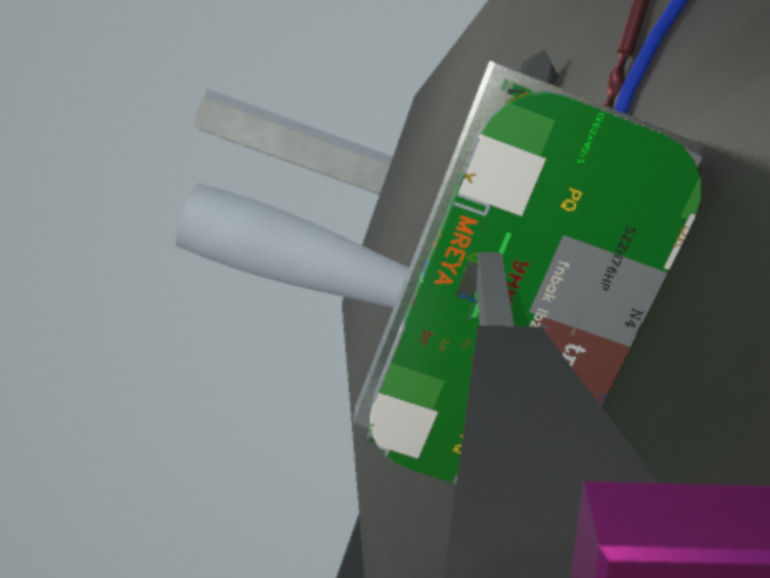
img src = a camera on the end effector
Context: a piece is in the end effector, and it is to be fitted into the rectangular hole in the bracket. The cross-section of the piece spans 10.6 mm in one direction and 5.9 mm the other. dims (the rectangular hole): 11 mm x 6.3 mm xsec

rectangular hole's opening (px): [472, 282]
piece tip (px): [488, 271]
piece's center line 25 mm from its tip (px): [495, 321]
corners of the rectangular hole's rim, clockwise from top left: [468, 261], [490, 268], [475, 303], [454, 296]
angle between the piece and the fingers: 0°
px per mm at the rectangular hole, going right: 3.6
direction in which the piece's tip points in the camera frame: [0.02, -0.44, 0.90]
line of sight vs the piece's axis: 27°
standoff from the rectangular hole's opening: 13.9 mm
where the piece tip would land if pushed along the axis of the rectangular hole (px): [483, 254]
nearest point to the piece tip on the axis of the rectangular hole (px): [476, 300]
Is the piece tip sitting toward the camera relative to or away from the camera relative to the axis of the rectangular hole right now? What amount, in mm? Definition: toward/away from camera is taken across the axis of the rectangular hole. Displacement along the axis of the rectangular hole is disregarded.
toward, 6.9 mm
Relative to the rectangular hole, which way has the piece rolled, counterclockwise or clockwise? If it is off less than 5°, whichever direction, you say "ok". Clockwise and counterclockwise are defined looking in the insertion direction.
counterclockwise
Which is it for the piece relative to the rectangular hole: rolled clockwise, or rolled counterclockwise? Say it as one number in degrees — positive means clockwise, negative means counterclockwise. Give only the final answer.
-20
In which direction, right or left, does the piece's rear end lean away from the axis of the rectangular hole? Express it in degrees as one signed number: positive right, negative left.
-5
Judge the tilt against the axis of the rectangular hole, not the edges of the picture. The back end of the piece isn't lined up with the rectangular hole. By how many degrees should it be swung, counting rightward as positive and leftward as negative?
+5°
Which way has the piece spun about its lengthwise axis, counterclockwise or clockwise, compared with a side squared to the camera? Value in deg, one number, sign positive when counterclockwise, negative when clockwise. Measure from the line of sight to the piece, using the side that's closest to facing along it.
-10
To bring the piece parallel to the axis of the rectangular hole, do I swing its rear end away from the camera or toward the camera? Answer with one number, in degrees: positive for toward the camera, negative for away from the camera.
7
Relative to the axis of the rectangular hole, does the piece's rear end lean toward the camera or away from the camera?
away
